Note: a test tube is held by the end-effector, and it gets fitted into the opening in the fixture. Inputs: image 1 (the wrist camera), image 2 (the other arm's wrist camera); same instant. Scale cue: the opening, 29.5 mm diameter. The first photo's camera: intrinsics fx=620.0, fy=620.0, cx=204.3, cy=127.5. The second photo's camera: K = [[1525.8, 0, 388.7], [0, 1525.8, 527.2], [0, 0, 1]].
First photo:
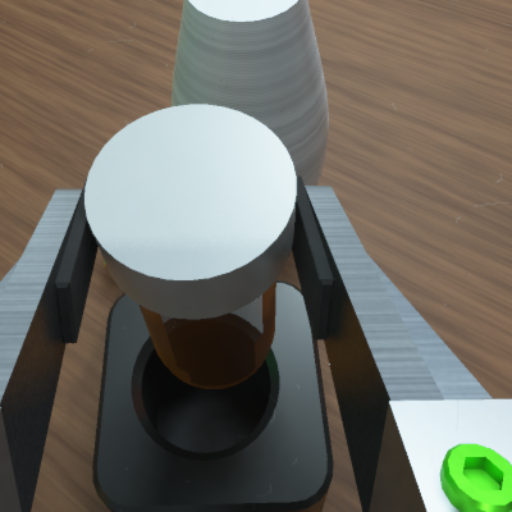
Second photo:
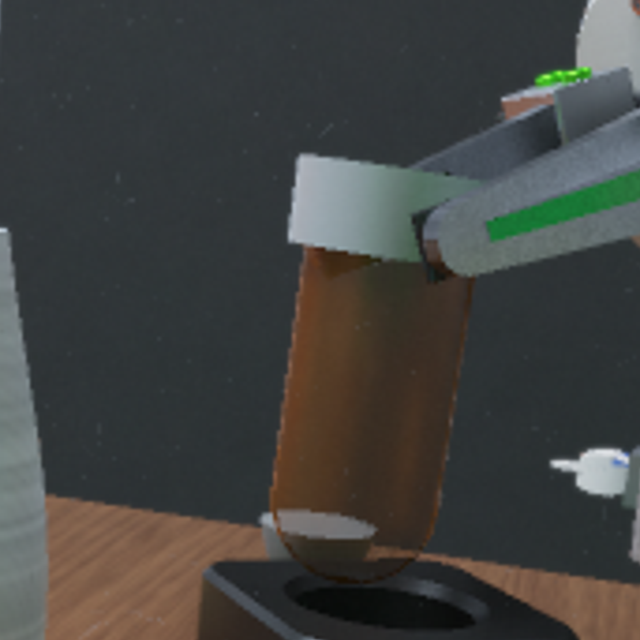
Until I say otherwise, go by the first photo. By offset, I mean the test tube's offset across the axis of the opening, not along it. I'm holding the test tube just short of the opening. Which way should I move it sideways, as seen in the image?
Left.
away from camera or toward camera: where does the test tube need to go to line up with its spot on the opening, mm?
toward camera, 6.1 mm
